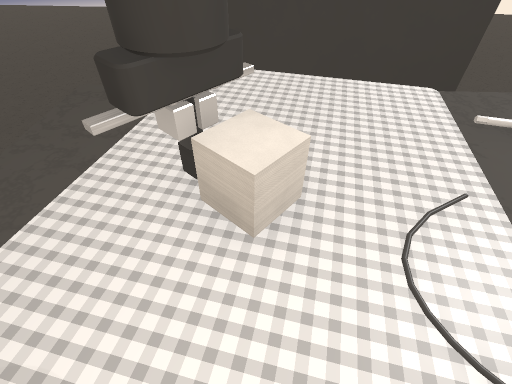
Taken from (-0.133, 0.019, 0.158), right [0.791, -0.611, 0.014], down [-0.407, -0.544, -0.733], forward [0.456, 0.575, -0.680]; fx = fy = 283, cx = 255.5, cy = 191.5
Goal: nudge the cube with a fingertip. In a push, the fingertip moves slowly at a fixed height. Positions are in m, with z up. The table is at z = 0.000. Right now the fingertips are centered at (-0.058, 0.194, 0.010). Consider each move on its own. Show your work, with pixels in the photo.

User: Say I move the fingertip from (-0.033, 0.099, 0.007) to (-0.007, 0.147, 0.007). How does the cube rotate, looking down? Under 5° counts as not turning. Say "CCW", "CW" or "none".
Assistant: Center of mass: (251, 170)
Path: (296, 229) to (279, 178)
Looking along the push, its line passes 0.025 m right of the center of mass.
Pushing on the right turns it counterclockwise.
Answer: CCW

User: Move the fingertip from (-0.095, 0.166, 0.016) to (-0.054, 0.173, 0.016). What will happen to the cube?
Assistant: Center of mass: (251, 170)
Path: (167, 204) to (212, 177)
Looking along the push, its line passes 0.028 m left of the center of mass.
Pushing on the left turns it clockwise.
Answer: It slides, and turns clockwise by about 25° (seen from above).

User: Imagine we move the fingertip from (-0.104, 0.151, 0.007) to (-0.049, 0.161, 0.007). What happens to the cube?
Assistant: Center of mass: (251, 170)
Path: (167, 231) to (227, 190)
Looking along the push, its line passes 0.015 m left of the center of mass.
Pushing on the left turns it clockwise.
Answer: It slides, and turns clockwise by about 10° (seen from above).

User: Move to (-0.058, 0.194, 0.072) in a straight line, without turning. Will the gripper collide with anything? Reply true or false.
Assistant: Path of the gripper's tip: (196, 171) to (185, 100)
Height above the table: 0.010 m to 0.072 m
Nothing is in the way.
Answer: false
